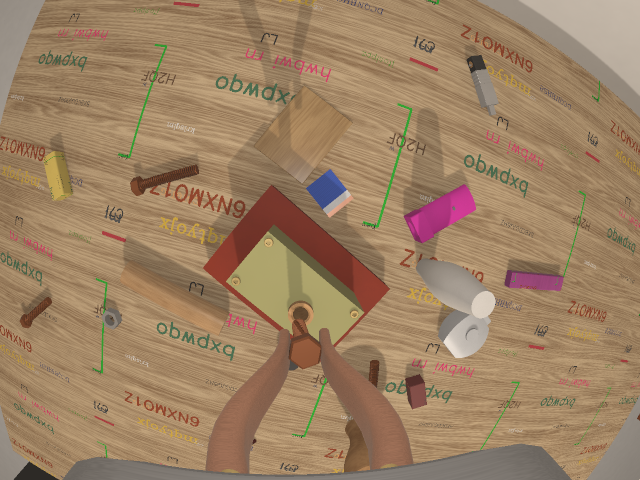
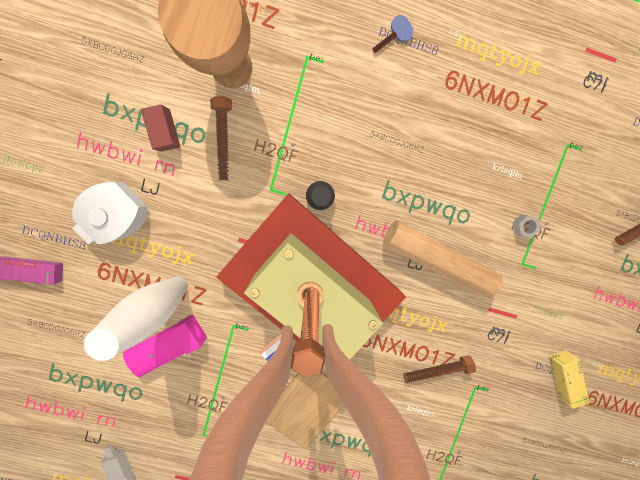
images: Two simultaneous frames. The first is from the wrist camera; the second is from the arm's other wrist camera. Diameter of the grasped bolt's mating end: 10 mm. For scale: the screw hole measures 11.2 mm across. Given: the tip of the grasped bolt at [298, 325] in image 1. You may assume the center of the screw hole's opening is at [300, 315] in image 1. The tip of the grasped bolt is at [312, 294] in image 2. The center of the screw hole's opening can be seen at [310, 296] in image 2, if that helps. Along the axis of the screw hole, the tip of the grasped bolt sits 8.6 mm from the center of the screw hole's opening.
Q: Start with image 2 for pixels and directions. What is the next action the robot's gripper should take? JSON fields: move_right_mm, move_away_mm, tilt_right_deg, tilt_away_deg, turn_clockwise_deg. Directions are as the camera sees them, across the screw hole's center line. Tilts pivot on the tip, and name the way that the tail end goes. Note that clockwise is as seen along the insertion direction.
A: {"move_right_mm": -1.6, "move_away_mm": 4.4, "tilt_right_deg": 4, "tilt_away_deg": -11, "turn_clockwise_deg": 0}
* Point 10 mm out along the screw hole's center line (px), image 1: [300, 320]
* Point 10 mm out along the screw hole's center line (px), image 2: [310, 301]
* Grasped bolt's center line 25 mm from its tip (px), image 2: [311, 314]
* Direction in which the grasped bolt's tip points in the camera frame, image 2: [0.00, -0.33, 0.94]
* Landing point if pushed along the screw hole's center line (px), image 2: [312, 290]
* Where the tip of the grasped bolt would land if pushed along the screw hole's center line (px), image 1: [298, 320]

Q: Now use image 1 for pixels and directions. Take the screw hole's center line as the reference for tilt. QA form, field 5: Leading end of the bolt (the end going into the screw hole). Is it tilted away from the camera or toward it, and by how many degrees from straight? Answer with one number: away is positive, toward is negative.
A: 11°
